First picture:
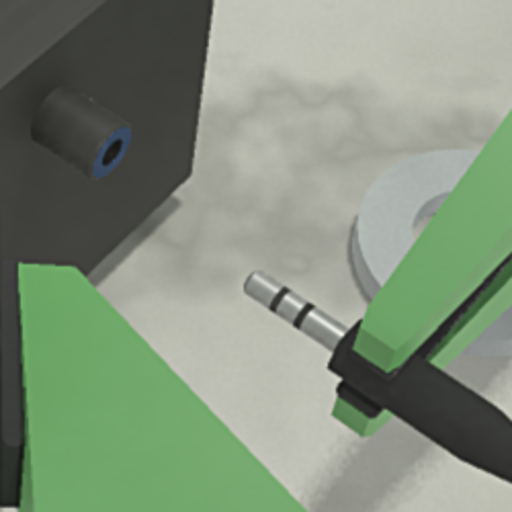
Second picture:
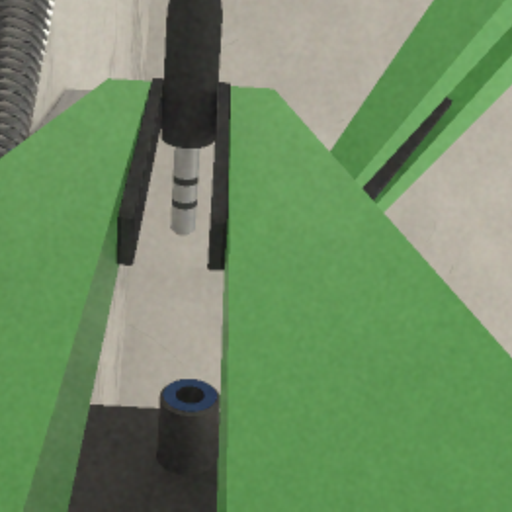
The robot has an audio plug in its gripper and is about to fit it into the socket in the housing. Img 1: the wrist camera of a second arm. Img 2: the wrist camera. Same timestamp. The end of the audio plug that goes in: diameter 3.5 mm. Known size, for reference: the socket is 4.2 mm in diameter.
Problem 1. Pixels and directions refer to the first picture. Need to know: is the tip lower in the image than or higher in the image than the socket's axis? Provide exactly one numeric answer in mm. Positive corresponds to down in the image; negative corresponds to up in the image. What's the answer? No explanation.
3.7
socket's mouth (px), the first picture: x=112, y=152
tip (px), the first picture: x=249, y=279
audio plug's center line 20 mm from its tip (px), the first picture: x=388, y=373
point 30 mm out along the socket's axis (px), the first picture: x=303, y=278
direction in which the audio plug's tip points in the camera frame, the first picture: [-0.74, -0.52, 0.43]
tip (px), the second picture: x=182, y=231
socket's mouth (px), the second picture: x=190, y=394
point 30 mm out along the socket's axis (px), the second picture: x=201, y=204
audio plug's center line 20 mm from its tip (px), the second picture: x=190, y=96
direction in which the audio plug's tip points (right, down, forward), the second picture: [-0.07, 0.96, 0.28]
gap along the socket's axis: 24.4 mm
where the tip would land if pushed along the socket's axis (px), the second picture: x=174, y=382
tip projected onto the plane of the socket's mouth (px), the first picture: x=97, y=177

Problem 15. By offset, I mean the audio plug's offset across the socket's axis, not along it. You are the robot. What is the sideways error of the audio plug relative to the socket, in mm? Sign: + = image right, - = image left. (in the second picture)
-2.4 mm

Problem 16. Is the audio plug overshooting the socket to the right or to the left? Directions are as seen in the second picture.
left
